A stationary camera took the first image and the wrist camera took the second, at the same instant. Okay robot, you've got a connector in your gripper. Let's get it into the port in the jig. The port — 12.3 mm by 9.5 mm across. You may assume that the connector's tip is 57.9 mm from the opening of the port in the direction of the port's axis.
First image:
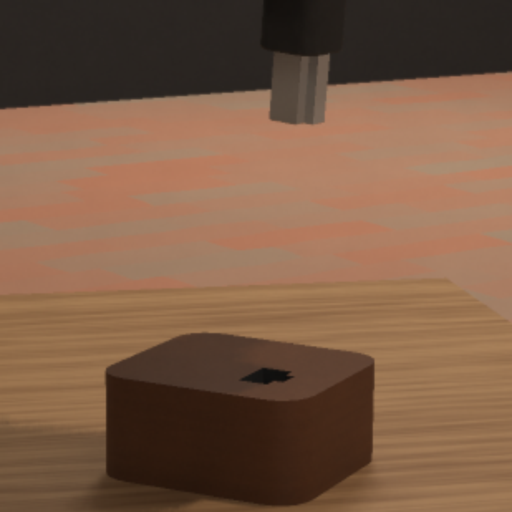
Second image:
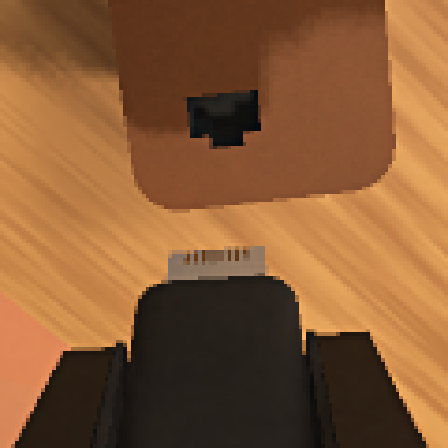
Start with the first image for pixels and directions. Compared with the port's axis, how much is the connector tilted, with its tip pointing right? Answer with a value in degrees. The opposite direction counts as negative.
-4

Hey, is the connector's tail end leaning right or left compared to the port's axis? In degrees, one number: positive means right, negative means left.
4

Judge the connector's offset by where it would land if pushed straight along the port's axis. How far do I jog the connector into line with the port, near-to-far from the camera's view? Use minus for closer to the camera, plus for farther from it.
+3 mm

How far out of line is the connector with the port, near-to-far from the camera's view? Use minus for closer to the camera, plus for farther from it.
-3 mm

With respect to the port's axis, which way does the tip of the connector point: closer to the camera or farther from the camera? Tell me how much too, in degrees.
farther, 1°

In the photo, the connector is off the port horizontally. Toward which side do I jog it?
The left side

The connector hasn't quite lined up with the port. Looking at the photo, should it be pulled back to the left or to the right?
It should be pulled back to the left.
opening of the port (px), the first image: (265, 376)
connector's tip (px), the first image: (296, 119)
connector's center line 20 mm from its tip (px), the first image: (303, 26)
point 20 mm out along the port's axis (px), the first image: (266, 288)
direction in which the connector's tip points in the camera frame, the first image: [-0.11, 0.95, 0.28]
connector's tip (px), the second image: (218, 273)
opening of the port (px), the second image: (223, 114)
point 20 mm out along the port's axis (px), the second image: (221, 143)
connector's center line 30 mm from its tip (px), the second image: (218, 400)
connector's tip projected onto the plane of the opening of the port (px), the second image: (225, 152)
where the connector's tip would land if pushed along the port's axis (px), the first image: (292, 380)

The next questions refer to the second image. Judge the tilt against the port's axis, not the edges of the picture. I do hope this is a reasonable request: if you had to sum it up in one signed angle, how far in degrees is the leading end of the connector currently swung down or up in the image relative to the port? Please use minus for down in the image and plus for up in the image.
+4°

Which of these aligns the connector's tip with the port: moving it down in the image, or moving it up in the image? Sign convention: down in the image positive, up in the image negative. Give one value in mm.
-7
